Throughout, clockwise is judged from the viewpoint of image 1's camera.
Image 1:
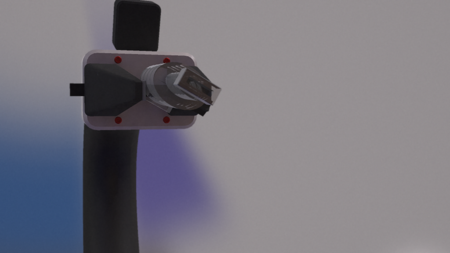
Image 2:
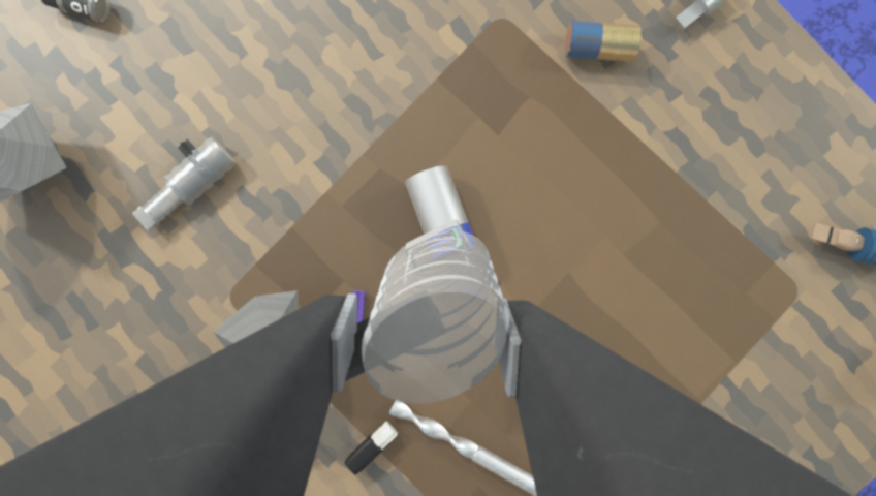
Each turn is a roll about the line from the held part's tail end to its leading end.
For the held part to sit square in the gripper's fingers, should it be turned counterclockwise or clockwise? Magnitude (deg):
29° counterclockwise
